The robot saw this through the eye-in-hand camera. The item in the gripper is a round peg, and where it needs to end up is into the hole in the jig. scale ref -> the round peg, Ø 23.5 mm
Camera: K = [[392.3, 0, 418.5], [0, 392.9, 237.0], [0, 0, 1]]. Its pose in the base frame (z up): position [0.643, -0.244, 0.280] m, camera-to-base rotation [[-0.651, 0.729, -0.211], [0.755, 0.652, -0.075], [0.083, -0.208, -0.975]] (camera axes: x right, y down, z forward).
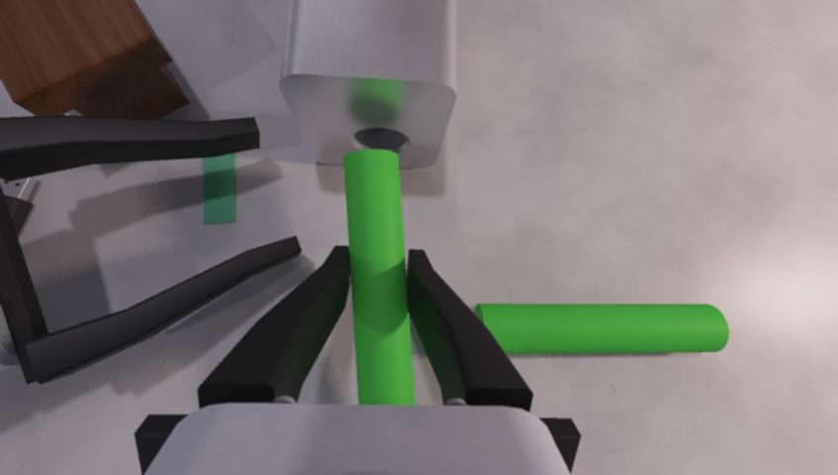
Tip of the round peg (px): (370, 157)
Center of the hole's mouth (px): (380, 142)
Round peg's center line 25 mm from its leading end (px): (374, 214)
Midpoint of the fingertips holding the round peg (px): (378, 268)
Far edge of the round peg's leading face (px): (370, 164)
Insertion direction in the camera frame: [0.01, -0.98, 0.21]
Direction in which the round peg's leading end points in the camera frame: [-0.07, -0.99, 0.07]
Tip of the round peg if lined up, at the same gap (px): (380, 164)
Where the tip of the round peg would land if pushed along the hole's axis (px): (371, 134)
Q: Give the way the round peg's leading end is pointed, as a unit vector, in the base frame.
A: [-0.69, -0.71, 0.13]
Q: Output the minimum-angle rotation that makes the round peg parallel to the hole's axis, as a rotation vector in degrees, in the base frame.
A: [5, -6, -6]
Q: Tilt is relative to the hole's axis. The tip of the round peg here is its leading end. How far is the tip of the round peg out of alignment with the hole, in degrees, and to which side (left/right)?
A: 6 degrees, left
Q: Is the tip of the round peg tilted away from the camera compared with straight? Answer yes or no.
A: no
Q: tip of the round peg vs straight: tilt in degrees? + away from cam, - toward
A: -7°
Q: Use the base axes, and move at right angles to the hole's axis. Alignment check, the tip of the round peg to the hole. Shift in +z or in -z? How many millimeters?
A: 7.2 mm -z
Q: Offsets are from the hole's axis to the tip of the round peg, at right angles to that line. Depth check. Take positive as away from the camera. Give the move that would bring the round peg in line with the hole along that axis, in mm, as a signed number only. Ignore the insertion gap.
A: +7.1
